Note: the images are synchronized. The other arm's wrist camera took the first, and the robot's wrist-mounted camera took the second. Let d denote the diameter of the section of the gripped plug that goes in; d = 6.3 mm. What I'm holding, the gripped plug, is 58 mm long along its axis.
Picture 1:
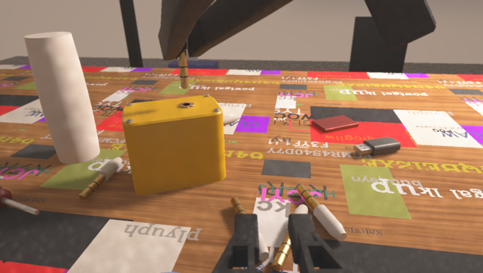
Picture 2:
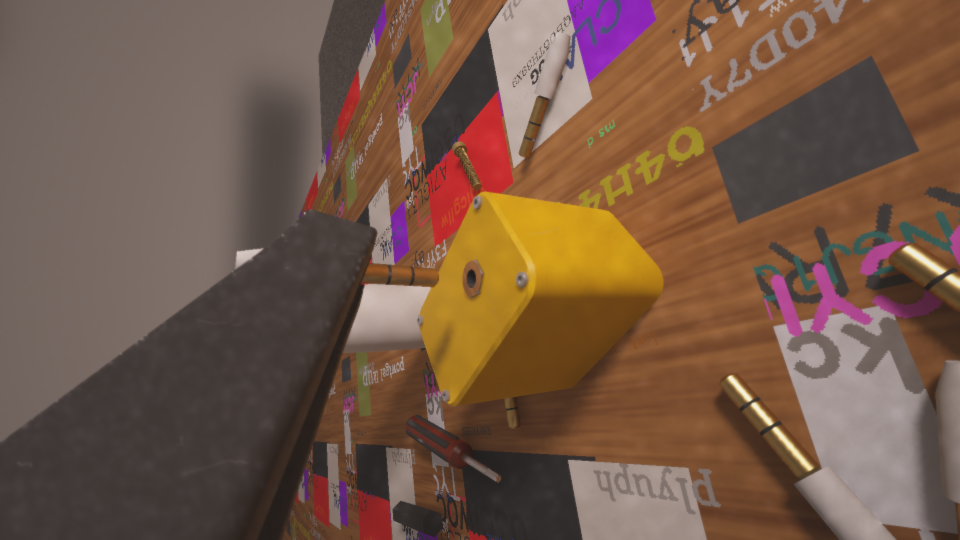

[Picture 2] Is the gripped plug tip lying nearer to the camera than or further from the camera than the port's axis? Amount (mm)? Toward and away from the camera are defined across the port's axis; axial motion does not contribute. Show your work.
Picture 2: leading end at (436, 278), port at (471, 278)
Picture 1: leading end at (184, 88), port at (186, 104)
Let g be the gap along the axis, d the offset away from picture 2's camera, and s the offset downward in picture 2
s ≈ 0.1 mm
In picture 2 it looks 11.7 mm out along the axis: 0.86 g + 0.51 d = 11.7
In picture 1 it looks 0.0 mm across the axis (right is positive): -0.79 d - 0.62 s = 0.0
Solving: g = 13.7 mm, d = -0.1 mm
Final answer: nearer, 0.1 mm
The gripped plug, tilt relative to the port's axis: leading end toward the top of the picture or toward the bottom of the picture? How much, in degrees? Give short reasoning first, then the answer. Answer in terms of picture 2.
Leading end at (436, 278)
50 mm back along its center line: (268, 266)
If it were straight, that would be at (268, 273)
The difference has a component of 7.6 px toward the top of the picture
At about 3.7 px/mm, that's 7.6 / 3.7 = 2.1 mm
Its rear end leans asin(2.1 / 50) = 2° that way, so its leading end points toward the bottom of the picture
Final answer: down, 2°
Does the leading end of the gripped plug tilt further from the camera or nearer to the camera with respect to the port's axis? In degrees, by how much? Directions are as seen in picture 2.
nearer, 1°
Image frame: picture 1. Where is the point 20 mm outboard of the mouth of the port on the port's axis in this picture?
(184, 80)
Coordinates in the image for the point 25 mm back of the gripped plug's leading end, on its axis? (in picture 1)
(182, 55)
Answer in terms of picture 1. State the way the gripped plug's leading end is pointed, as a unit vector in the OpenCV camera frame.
[0.01, 0.92, 0.39]
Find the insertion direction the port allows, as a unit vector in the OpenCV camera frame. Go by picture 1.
[0.02, 0.90, 0.43]
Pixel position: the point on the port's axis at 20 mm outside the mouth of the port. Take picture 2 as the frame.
(418, 277)
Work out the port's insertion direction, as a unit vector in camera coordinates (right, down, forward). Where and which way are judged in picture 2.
[0.85, 0.03, 0.53]
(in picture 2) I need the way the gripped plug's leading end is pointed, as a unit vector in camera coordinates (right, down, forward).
[0.85, 0.07, 0.52]
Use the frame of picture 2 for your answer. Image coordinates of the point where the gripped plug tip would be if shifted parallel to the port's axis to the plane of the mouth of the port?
(471, 278)
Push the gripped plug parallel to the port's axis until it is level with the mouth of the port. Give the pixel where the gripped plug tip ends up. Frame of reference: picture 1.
(186, 104)
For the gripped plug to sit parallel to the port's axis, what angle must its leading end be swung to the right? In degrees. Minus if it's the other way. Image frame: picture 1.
1
